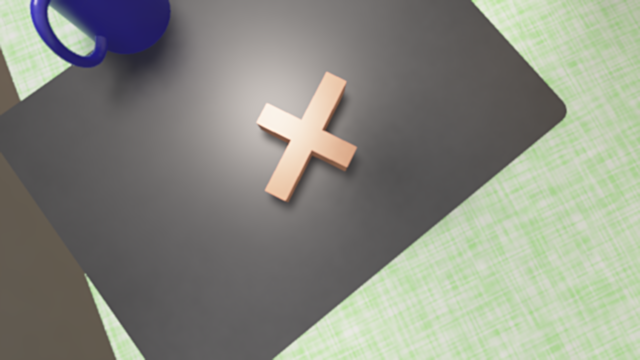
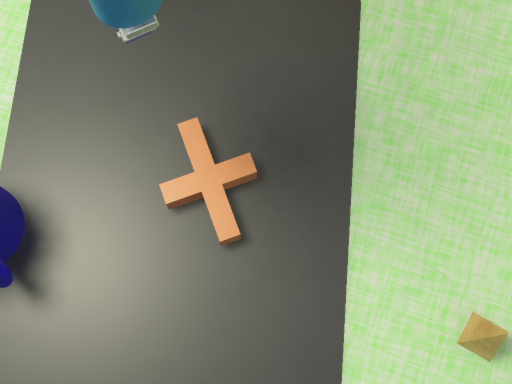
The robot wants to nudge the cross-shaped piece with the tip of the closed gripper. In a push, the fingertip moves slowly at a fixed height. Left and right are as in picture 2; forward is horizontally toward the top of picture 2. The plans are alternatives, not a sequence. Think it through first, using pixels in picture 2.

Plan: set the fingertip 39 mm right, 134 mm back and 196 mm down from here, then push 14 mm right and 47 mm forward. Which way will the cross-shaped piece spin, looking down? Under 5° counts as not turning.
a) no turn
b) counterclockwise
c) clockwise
Center of mass: [209, 181]
Path: [208, 266] to [224, 216]
Looking along the push, its line passes 23 mm right of the center of mass.
Pushing on the right turns it counterclockwise.
Answer: b

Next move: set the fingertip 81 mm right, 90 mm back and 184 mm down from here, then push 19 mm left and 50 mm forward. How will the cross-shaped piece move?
Center of mass: [209, 181]
Path: [254, 216] to [234, 163]
Looking along the push, its line passes 27 mm right of the center of mass.
Pushing on the right turns it counterclockwise.
Answer: It slides, and turns counterclockwise by about 25° (seen from above).

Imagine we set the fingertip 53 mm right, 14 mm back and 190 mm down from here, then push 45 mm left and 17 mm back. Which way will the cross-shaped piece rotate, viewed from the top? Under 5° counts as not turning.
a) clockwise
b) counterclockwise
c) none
Center of mass: [209, 181]
Path: [224, 138] to [175, 155]
Looking along the push, its line passes 34 mm right of the center of mass.
Pushing on the right turns it counterclockwise.
Answer: b

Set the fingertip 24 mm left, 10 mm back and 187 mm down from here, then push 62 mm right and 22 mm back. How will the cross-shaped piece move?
Center of mass: [209, 181]
Path: [142, 132] to [208, 154]
Looking along the push, its line passes 23 mm left of the center of mass.
Pushing on the left turns it clockwise.
Answer: It slides, and turns clockwise by about 25° (seen from above).

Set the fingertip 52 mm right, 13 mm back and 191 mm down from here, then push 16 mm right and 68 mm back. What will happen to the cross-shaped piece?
Center of mass: [209, 181]
Path: [224, 137] to [241, 208]
Looking along the push, its line passes 23 mm left of the center of mass.
Pushing on the left turns it clockwise.
Answer: It slides, and turns clockwise by about 45° (seen from above).

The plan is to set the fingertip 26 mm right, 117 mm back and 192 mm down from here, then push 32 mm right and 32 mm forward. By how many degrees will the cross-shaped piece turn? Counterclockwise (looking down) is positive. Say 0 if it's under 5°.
Center of mass: [209, 181]
Path: [194, 247] to [230, 213]
Looking along the push, its line passes 35 mm right of the center of mass.
Pushing on the right turns it counterclockwise.
Answer: 24

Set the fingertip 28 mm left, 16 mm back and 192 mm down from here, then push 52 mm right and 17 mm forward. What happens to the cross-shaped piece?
Center of mass: [209, 181]
Path: [138, 140] to [194, 123]
Looking along the push, its line passes 59 mm left of the center of mass.
Pushing on the left turns it clockwise.
Answer: It slides, and turns clockwise by about 20° (seen from above).

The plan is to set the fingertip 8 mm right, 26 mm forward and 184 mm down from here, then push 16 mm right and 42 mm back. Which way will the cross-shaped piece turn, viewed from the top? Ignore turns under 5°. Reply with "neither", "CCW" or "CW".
Center of mass: [209, 181]
Path: [177, 95] to [193, 137]
The line of the push goes through the center of mass.
That leaves almost no lever to turn it.
Answer: neither
